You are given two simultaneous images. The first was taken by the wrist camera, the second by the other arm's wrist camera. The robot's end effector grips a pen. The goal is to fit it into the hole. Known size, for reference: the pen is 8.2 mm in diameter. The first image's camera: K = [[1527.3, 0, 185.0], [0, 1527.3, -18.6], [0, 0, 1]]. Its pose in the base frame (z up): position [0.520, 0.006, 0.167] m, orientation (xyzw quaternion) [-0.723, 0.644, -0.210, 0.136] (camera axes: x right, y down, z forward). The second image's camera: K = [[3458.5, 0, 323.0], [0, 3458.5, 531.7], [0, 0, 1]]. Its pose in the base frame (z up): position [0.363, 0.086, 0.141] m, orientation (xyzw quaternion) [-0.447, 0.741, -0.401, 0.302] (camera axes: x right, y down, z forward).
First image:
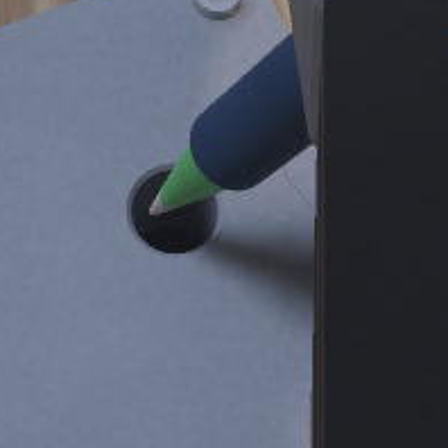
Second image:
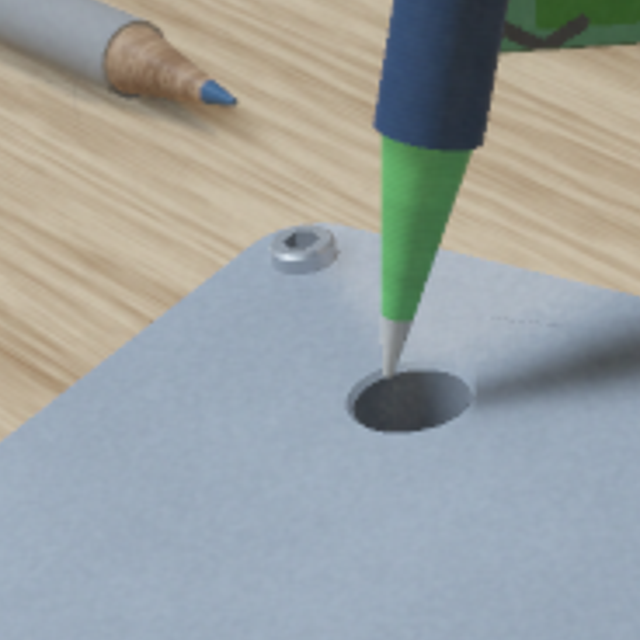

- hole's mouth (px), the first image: (175, 209)
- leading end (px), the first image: (152, 211)
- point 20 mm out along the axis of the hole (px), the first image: (182, 142)
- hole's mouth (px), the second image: (411, 396)
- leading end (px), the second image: (387, 375)
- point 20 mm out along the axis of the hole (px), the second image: (374, 163)
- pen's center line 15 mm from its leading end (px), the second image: (420, 183)
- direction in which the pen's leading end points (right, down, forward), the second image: [-0.15, 0.91, 0.38]
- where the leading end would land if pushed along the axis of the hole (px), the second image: (393, 414)
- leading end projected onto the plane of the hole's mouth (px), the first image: (152, 221)
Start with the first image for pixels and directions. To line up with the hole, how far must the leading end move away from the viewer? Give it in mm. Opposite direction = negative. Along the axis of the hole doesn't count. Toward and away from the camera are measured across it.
1
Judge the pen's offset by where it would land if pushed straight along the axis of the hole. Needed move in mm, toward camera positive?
-1 mm
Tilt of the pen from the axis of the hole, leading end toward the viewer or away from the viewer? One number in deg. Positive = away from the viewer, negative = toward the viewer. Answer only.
-3.5
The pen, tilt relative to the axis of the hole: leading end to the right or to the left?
left
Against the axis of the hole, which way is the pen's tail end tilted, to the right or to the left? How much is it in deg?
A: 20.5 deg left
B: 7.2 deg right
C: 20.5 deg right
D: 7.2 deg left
C
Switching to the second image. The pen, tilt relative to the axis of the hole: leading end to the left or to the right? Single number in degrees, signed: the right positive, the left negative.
-17.7
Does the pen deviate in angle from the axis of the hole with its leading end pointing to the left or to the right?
left
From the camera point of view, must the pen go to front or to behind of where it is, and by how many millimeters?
To behind, 2 mm
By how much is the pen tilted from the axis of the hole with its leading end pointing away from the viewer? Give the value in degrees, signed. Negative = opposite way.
-11.1
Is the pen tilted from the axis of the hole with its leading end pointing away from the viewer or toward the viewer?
toward
